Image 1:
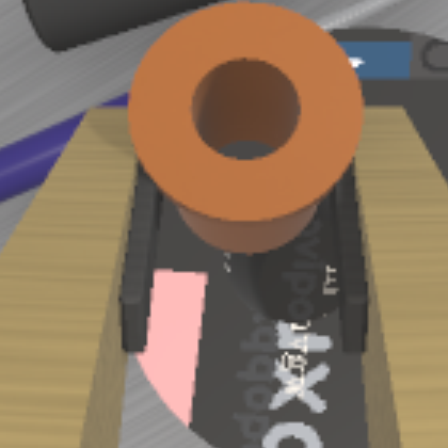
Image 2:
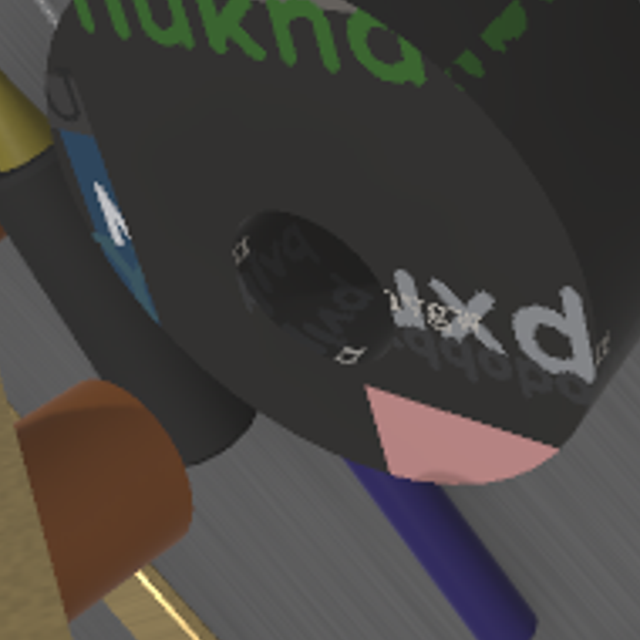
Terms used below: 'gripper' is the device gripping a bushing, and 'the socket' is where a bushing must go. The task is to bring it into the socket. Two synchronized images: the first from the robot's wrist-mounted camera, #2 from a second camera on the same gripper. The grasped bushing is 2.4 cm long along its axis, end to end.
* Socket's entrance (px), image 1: [295, 253]
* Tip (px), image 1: [247, 183]
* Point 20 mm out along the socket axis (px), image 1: [259, 216]
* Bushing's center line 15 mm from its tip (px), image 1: [246, 139]
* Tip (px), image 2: [125, 462]
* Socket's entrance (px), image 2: [311, 288]
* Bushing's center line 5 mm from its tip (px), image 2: [83, 491]
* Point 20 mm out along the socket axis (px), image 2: [180, 430]
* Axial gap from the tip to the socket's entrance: 24.9 mm
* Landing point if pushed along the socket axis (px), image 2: [290, 285]
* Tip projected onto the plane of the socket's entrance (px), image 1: [294, 233]
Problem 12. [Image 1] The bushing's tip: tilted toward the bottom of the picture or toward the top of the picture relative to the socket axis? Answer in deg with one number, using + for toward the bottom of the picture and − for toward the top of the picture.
1
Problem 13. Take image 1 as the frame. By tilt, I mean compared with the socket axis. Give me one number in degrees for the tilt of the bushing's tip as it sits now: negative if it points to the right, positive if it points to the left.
+13°
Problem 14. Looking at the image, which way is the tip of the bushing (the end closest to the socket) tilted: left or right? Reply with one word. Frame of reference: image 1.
left
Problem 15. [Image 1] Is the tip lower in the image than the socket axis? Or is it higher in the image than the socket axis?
Higher
